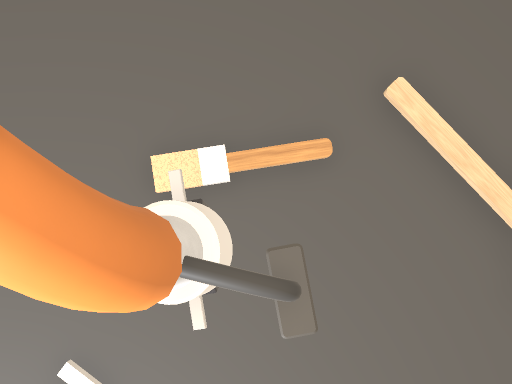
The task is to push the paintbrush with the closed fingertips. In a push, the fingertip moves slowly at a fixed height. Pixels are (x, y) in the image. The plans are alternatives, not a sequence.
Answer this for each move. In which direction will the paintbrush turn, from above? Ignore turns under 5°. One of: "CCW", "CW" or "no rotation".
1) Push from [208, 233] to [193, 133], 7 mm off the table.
CW
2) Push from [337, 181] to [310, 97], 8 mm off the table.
CCW
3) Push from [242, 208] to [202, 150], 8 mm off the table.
CW
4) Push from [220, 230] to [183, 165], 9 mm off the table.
CW
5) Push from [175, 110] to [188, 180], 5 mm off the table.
CCW
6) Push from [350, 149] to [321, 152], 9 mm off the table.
no rotation
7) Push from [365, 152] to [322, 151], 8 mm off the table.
no rotation
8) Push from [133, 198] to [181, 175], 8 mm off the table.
no rotation
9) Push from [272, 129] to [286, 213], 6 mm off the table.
CW
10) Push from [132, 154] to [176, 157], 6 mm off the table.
no rotation
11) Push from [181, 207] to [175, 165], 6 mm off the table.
CW
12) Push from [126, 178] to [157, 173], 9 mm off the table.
no rotation
